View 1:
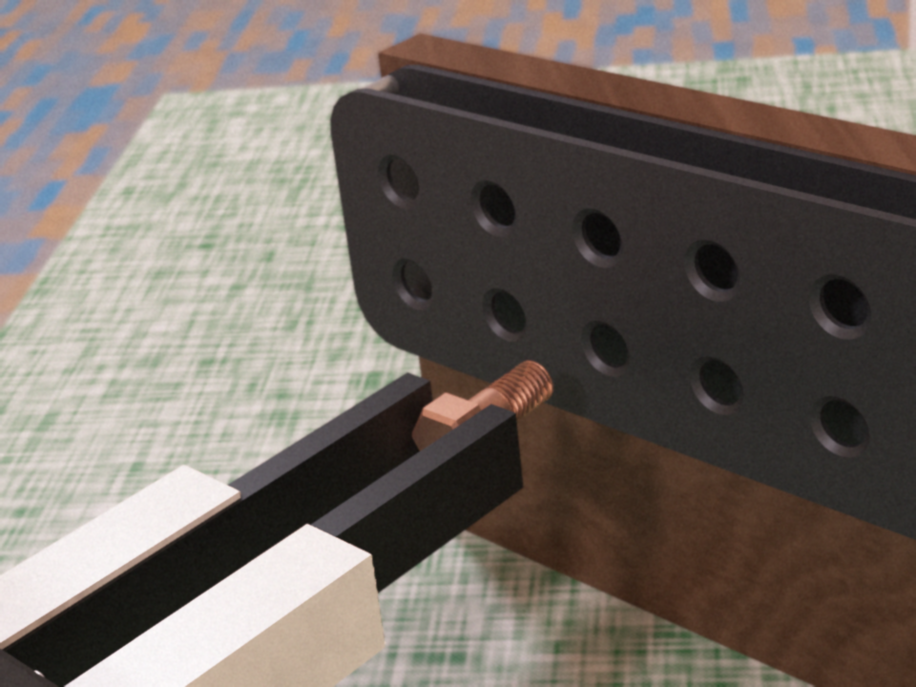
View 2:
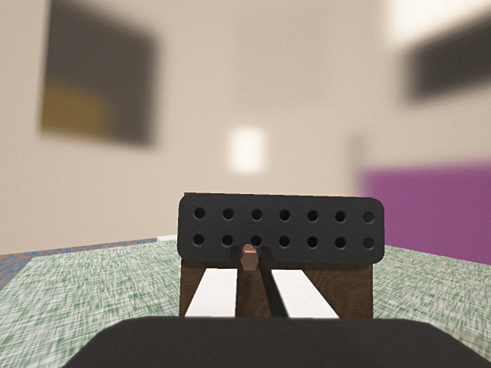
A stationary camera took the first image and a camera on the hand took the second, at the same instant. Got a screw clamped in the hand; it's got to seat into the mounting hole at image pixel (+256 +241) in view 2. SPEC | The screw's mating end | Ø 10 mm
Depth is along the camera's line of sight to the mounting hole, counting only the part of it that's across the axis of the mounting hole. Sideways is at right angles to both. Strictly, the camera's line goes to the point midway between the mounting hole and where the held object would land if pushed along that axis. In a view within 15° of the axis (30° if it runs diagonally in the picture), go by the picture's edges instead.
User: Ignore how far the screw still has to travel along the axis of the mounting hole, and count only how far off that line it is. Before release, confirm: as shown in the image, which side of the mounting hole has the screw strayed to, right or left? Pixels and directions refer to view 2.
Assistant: Left
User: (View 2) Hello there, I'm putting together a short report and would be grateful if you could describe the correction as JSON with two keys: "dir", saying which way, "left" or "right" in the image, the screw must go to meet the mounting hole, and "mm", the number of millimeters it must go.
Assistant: {"dir": "right", "mm": 9.2}
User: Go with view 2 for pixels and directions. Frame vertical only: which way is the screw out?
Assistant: Toward the bottom
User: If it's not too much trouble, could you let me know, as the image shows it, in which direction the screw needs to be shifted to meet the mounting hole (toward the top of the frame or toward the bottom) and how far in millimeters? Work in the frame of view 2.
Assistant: Toward the top of the frame, 3.9 mm
